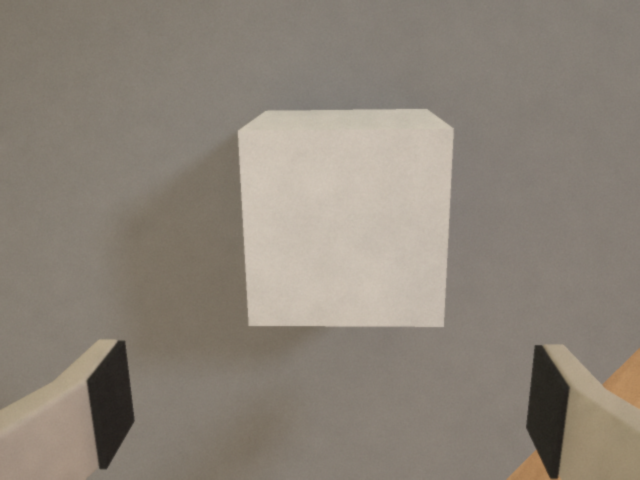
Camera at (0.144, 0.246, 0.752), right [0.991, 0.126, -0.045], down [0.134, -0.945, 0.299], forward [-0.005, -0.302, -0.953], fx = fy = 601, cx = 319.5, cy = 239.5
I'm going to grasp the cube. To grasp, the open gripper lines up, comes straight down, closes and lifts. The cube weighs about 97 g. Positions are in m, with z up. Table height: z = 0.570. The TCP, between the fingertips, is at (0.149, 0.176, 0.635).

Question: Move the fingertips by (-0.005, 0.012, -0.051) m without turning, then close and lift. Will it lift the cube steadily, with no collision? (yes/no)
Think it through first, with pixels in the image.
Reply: Open fingertips: (176, 255) and (472, 257)
Their height above the table: 0.013 m
Way in: clear.
The fingers overlap it by 0.034 m from their tips.
Width at the pads: 0.048 m
Once gripped, the pads press on it head-on.
Weight: about 97 g
Center of mass: (345, 207), 0.020 m horizontally from the middle of where it's gripped
The pads can hold that.
Answer: yes

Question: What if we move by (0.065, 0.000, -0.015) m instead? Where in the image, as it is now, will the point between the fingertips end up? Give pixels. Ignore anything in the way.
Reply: (592, 388)

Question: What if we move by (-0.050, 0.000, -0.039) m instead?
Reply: (155, 286)
